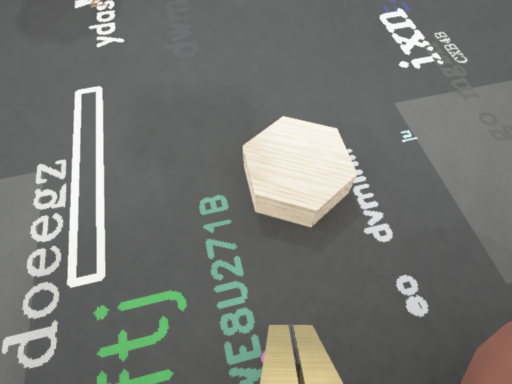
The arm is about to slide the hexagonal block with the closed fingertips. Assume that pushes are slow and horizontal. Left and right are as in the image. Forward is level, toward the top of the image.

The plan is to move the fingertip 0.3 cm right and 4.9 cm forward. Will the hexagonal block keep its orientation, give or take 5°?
Yes

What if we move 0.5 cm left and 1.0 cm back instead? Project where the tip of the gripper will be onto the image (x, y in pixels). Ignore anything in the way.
(275, 368)

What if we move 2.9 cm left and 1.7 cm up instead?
(190, 324)
